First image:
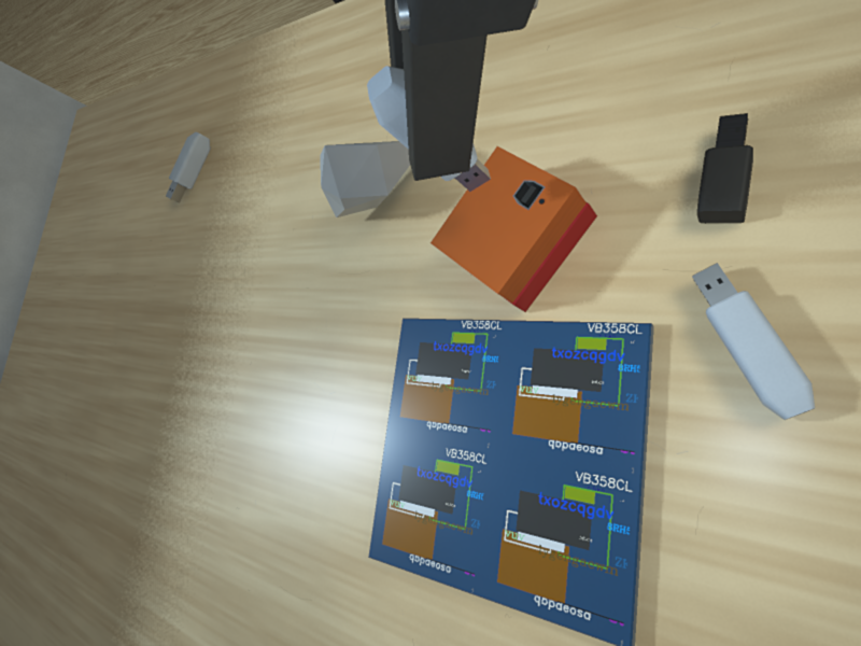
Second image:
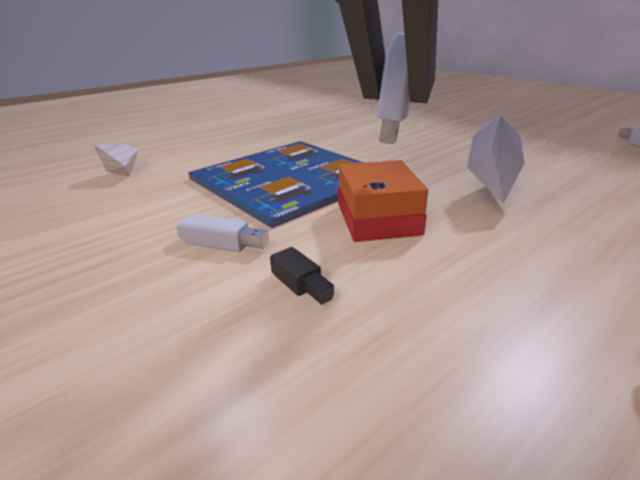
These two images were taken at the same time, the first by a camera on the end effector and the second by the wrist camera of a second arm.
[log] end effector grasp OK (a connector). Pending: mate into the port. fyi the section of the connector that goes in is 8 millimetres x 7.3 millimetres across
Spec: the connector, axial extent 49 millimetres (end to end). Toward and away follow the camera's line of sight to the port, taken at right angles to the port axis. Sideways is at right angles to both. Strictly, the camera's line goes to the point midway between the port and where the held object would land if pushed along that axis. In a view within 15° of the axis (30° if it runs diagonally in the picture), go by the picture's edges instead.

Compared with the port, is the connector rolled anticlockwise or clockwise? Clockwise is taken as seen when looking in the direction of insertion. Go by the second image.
Clockwise

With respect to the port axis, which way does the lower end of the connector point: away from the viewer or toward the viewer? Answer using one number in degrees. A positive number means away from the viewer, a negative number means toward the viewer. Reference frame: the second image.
-1

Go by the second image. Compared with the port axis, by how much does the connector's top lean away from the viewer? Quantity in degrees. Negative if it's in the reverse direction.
1

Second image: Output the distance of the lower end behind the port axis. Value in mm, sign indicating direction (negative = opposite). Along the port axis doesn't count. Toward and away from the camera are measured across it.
8.3

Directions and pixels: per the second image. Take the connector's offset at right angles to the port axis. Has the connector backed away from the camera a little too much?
Yes

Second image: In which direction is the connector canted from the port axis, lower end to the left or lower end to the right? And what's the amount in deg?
6 degrees left

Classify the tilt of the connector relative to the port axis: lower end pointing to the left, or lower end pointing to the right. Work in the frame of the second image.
Left
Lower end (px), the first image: (478, 177)
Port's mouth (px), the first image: (527, 193)
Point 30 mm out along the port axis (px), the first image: (490, 151)
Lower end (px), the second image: (388, 141)
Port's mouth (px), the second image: (378, 185)
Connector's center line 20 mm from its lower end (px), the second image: (395, 100)
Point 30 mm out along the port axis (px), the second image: (381, 126)
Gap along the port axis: 20.3 mm
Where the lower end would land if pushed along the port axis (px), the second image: (385, 179)
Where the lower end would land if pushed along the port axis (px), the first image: (503, 202)

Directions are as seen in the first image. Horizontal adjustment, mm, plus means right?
8.1 mm

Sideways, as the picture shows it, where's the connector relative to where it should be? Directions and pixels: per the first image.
Too far left
